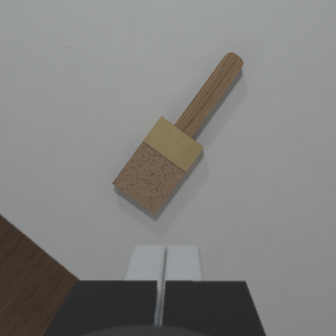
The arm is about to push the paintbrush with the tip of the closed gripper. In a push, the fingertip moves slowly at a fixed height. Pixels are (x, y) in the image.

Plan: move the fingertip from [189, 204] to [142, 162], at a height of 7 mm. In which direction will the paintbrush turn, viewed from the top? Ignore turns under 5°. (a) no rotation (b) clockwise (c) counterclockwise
b
